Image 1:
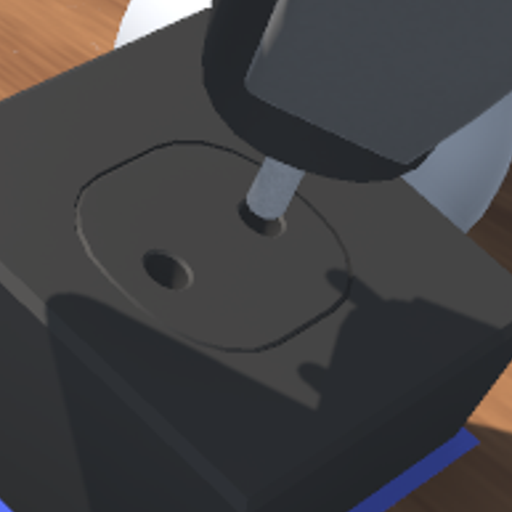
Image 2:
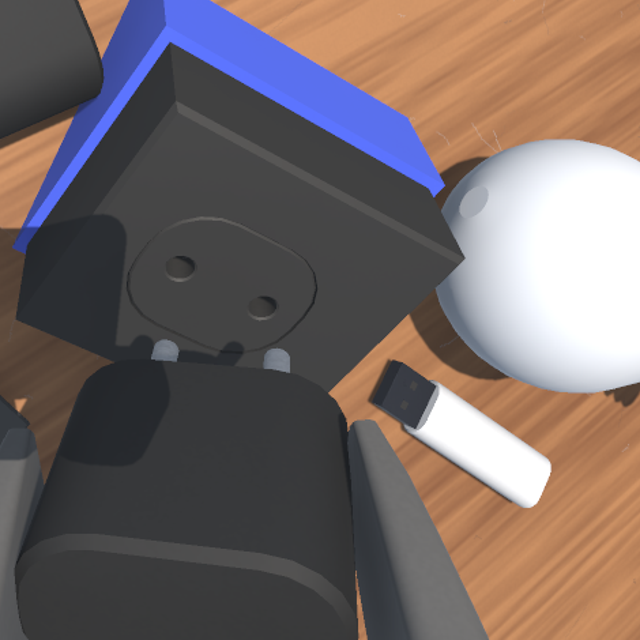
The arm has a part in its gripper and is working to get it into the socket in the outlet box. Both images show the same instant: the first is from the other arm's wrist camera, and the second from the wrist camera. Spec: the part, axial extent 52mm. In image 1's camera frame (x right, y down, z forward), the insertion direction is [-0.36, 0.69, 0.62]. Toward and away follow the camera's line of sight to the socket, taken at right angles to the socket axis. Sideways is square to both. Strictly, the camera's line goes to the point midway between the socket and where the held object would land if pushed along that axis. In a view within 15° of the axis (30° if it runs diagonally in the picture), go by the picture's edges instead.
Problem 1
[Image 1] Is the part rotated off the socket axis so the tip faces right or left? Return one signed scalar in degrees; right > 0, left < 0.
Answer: 4.0
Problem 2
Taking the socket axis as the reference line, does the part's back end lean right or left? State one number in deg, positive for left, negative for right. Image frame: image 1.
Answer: 4.0
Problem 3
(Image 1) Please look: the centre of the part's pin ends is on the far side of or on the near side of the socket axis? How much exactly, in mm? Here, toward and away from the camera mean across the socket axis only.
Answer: 2.1 mm to the near side
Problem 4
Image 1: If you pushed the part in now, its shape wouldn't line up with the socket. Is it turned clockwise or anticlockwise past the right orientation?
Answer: It's turned anticlockwise past it.
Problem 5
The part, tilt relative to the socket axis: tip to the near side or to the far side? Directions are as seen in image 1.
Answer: far side
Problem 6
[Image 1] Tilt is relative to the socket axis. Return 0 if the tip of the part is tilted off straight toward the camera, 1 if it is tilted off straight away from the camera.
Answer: 1
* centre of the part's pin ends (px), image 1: (274, 140)
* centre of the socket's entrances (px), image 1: (215, 242)
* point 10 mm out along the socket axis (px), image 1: (254, 181)
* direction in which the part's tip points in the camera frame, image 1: [-0.21, 0.60, 0.77]
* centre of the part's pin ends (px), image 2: (221, 352)
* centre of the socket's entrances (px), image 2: (222, 288)
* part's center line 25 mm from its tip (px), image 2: (204, 461)
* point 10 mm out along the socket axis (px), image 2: (227, 326)
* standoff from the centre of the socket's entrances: 17.4 mm
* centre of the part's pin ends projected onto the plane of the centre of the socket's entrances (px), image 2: (212, 284)
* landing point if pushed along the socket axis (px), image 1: (205, 249)
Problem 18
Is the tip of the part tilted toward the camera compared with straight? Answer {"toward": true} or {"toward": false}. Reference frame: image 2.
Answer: {"toward": false}
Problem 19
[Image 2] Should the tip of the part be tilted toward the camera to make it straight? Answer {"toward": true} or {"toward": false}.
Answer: {"toward": true}
